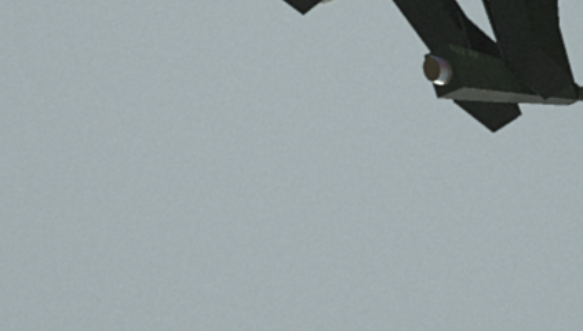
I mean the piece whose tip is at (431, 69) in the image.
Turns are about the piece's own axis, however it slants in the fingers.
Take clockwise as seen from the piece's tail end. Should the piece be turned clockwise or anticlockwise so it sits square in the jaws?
clockwise
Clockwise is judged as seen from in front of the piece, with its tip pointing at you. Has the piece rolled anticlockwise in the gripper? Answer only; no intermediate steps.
no
